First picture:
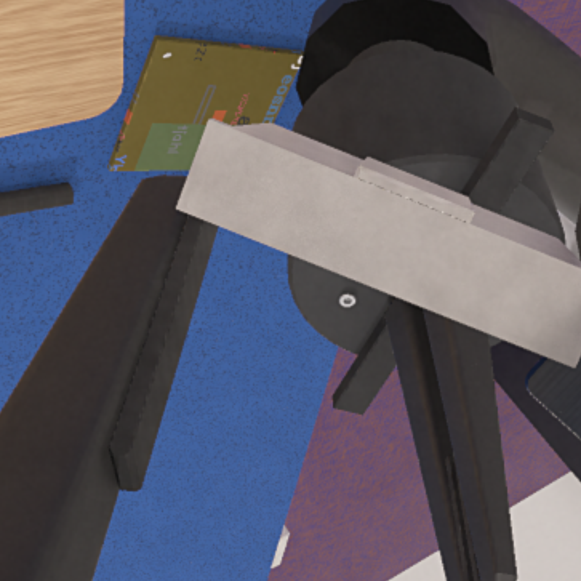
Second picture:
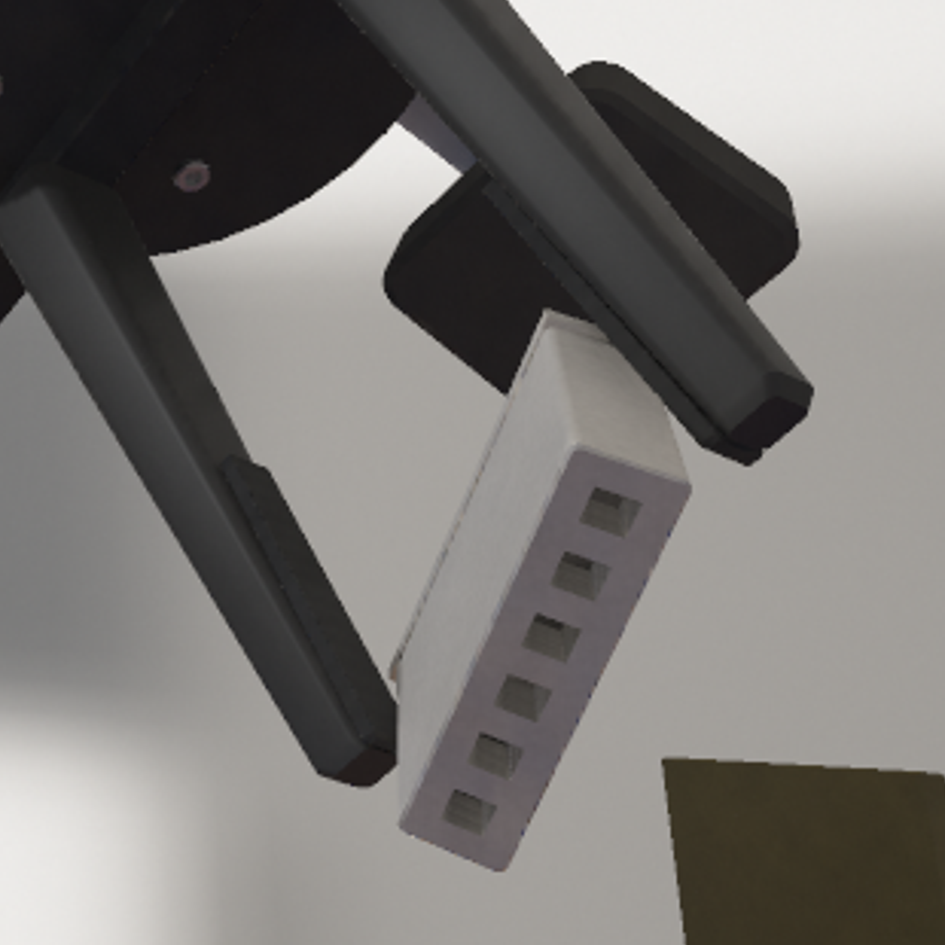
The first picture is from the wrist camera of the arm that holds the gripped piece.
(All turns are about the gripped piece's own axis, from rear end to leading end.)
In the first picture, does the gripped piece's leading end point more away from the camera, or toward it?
away
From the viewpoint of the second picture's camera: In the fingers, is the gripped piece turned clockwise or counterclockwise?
counterclockwise
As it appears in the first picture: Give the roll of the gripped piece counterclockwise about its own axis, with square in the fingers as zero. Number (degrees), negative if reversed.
-19
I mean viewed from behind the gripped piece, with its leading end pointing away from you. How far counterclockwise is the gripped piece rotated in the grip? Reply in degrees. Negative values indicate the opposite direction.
-19
